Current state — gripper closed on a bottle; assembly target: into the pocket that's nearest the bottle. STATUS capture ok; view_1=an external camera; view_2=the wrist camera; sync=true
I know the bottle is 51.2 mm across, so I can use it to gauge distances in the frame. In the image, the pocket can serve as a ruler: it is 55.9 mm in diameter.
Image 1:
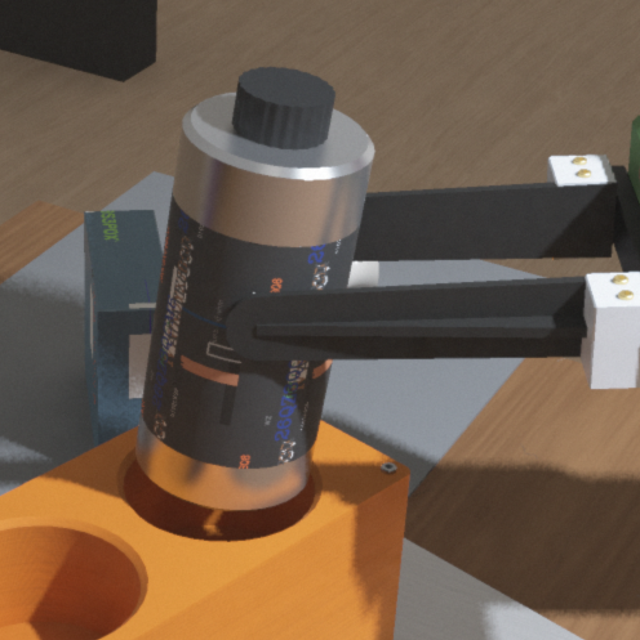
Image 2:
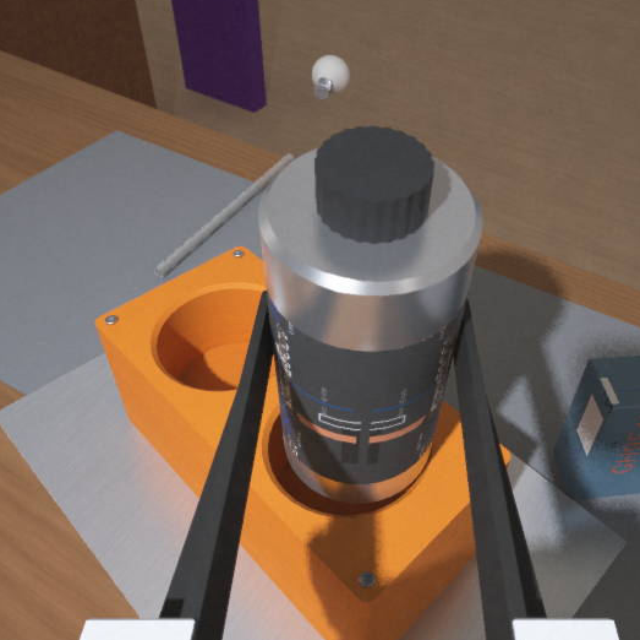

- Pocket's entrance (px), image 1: (219, 480)
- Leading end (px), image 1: (221, 464)
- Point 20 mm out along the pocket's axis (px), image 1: (221, 422)
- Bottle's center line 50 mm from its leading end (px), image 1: (247, 316)
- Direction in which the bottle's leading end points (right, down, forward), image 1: [-0.13, 0.84, 0.53]
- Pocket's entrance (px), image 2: (348, 438)
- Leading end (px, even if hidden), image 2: (358, 434)
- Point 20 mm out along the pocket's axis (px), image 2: (348, 403)
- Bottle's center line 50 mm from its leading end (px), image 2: (363, 350)
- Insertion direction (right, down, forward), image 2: [-0.07, 0.74, 0.67]
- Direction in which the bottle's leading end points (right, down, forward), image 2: [-0.08, 0.66, 0.75]
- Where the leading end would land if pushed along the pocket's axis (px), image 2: (358, 440)
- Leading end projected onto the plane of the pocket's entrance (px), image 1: (221, 473)

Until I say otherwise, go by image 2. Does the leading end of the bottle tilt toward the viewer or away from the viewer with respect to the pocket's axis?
Away

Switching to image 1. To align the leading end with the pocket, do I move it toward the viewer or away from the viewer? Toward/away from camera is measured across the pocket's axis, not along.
Toward

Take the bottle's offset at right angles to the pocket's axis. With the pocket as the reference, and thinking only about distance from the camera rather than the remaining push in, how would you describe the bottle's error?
Further from the camera than the target
